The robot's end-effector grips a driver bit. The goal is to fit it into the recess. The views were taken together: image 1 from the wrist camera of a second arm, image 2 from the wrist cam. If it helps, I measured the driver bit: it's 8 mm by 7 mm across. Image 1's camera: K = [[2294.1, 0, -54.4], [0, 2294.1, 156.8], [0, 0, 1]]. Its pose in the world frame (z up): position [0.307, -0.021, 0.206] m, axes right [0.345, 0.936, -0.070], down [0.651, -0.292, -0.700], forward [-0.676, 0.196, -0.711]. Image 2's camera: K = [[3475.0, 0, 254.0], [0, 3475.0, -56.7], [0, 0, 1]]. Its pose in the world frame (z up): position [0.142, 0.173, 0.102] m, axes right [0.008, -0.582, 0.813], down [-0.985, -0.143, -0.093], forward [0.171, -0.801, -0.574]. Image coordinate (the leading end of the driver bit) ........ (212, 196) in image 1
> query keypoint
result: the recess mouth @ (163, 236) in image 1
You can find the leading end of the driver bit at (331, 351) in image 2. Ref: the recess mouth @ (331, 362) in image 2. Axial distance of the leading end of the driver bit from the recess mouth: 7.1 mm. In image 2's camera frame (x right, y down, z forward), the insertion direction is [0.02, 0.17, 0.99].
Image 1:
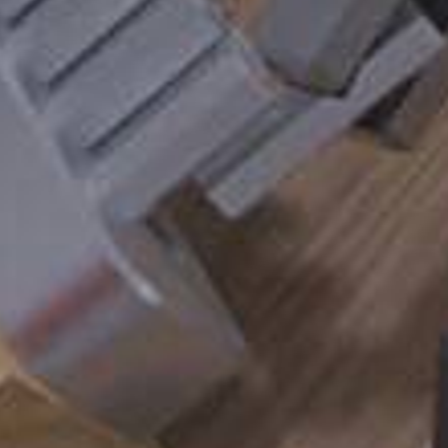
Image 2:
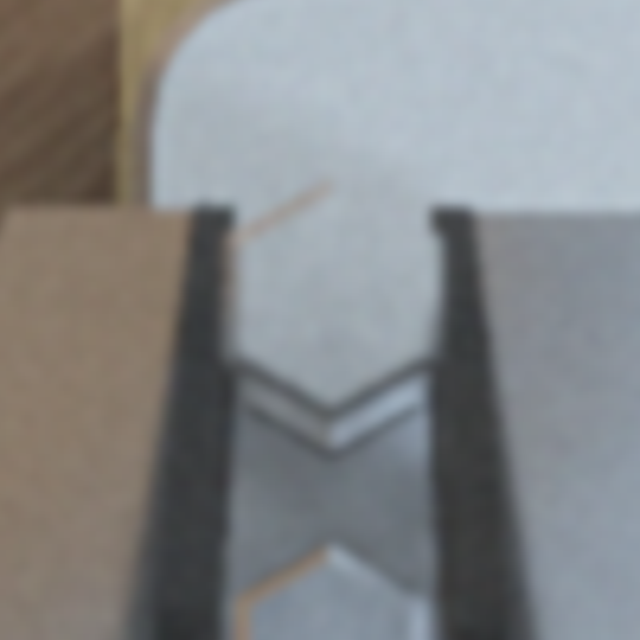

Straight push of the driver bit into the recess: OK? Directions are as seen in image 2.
Yes. It's lined up and straight, so guide it straight in.
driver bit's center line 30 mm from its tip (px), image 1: (425, 19)
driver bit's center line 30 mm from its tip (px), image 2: (332, 299)
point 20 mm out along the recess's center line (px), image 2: (331, 334)
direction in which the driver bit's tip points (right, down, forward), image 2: [0.02, 0.17, 0.98]
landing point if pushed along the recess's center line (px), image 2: (331, 360)
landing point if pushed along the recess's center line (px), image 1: (163, 237)
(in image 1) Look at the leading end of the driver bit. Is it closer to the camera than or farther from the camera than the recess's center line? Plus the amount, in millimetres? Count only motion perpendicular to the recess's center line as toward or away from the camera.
0.0 mm
